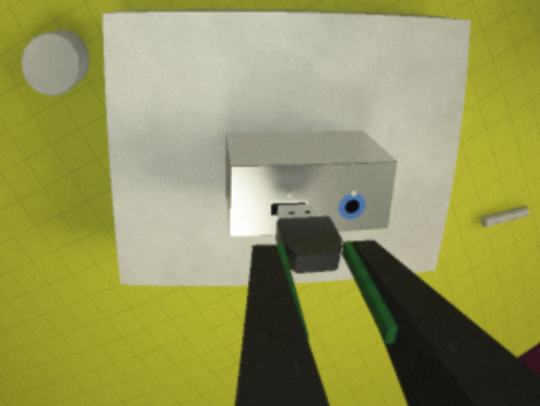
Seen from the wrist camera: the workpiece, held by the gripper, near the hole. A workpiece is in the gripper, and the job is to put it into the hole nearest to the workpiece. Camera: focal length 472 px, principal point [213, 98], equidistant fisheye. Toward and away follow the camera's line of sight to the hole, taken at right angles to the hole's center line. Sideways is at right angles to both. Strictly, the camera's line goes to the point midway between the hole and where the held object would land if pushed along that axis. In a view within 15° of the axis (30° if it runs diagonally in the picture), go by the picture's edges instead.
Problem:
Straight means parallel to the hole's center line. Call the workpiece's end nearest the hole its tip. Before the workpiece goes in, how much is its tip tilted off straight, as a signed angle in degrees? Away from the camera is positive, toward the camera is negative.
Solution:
-2°
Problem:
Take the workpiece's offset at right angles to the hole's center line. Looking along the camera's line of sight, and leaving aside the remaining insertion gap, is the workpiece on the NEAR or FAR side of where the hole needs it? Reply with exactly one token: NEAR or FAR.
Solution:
NEAR
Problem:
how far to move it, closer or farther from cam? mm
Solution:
farther, 3.3 mm
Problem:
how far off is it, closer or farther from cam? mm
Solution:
closer, 3.3 mm
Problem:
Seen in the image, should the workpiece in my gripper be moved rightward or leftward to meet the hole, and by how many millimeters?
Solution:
Leftward, 2.1 mm
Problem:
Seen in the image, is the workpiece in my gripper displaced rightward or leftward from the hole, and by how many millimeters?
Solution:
Rightward, 2.1 mm
